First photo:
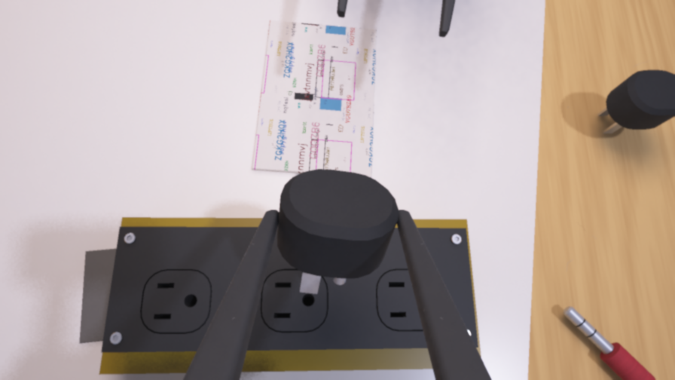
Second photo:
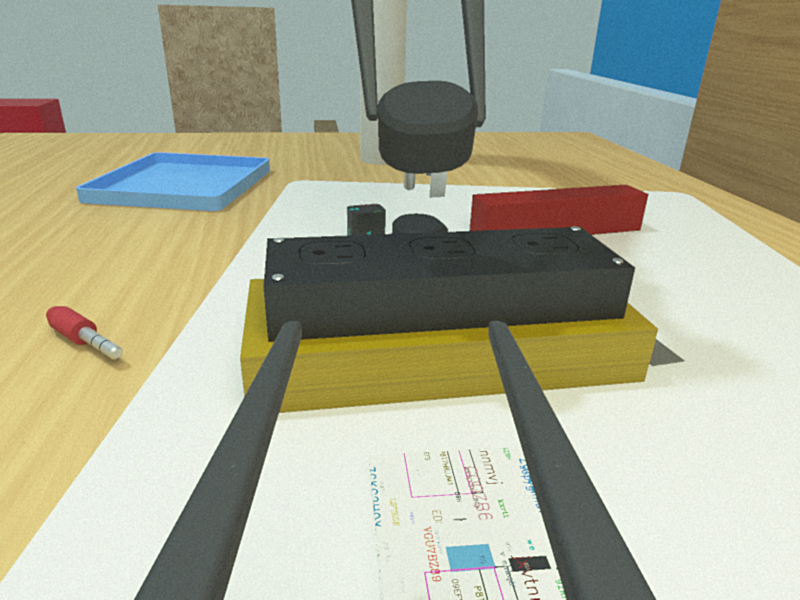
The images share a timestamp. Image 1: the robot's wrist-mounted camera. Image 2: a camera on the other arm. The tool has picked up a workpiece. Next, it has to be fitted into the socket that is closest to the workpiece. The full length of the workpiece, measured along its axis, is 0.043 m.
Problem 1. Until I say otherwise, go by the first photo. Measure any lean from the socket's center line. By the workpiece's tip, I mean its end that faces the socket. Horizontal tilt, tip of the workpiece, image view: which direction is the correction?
Right
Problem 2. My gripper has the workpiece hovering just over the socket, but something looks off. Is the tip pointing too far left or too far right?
Too far left.
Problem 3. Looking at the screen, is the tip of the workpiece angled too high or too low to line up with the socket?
Too low
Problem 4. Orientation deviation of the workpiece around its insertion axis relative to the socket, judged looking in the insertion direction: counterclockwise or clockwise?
clockwise
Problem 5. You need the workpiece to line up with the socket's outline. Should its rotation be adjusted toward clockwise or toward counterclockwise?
It should be adjusted toward counterclockwise.
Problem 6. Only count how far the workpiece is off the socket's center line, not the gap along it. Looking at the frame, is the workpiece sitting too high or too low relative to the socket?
Too high
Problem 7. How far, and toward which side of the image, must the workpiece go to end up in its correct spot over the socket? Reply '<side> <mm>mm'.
left 11.4mm
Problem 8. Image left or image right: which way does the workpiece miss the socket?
Image right
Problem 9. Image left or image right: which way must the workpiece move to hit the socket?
Image left
